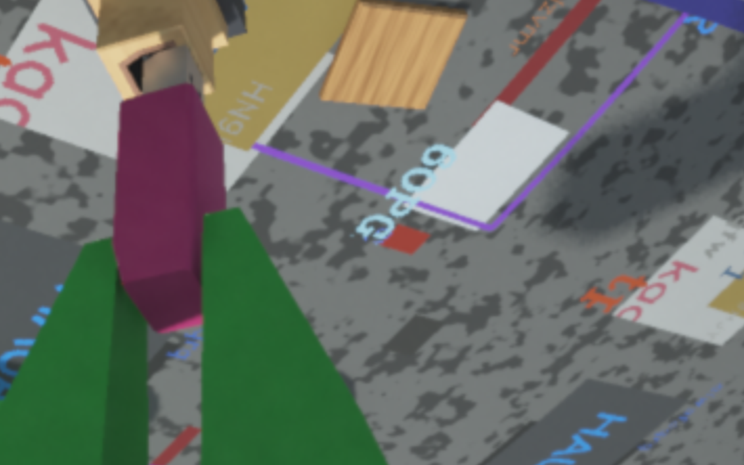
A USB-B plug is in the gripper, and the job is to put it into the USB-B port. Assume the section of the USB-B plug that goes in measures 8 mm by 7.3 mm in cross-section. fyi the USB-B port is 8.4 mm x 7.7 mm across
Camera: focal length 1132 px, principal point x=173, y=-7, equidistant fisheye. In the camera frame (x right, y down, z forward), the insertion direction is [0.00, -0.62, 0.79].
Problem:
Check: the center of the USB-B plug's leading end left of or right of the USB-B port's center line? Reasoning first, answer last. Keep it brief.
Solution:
Tip at x=172, y=68, USB-B port at x=156, y=72
Gap along the axis ≈ 0.2 mm
Pushed straight in, it lands at x=172, y=67
Its miss has a component of 16.3 px right
Scale that way ≈ 6.55 px/mm
Offset = 16.3 / 6.55 = 2.5 mm
=> right
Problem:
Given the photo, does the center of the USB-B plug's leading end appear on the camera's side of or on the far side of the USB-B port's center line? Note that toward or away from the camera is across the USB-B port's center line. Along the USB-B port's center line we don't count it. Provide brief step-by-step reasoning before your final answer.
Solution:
Tip at x=172, y=68, USB-B port at x=156, y=72
Gap along the axis ≈ 0.2 mm
Pushed straight in, it lands at x=172, y=67
Its miss has a component of 5.2 px towards the camera
Scale that way ≈ 4.85 px/mm
Offset = 5.2 / 4.85 = 1.1 mm
=> camera's side
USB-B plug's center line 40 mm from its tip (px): x=172, y=277
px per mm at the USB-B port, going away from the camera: 4.8
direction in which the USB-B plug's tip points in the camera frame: [0.00, -0.62, 0.79]
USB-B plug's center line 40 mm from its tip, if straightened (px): x=172, y=277
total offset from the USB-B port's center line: 2.7 mm
